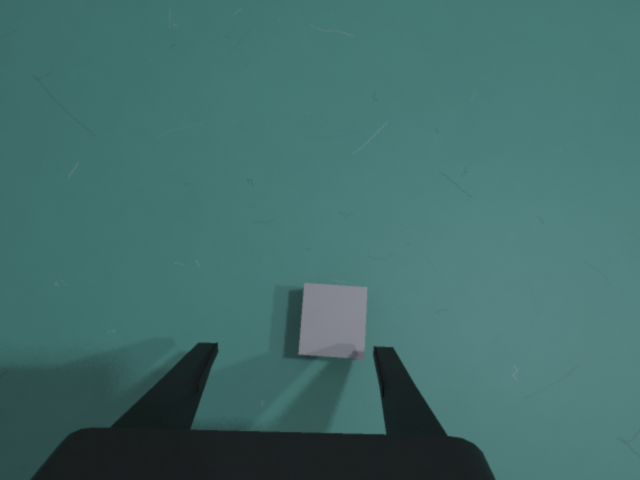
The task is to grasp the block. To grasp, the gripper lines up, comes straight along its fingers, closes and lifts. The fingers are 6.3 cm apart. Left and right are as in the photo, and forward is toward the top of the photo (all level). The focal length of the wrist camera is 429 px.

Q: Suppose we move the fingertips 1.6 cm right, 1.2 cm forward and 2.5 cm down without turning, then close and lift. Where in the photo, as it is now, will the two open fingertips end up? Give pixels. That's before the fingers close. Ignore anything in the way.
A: (265, 321) and (400, 324)

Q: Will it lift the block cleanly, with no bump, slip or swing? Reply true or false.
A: true

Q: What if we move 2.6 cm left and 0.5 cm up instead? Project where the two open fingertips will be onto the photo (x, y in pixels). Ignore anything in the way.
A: (149, 347) and (308, 350)

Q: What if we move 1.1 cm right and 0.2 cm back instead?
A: (244, 353) and (399, 356)
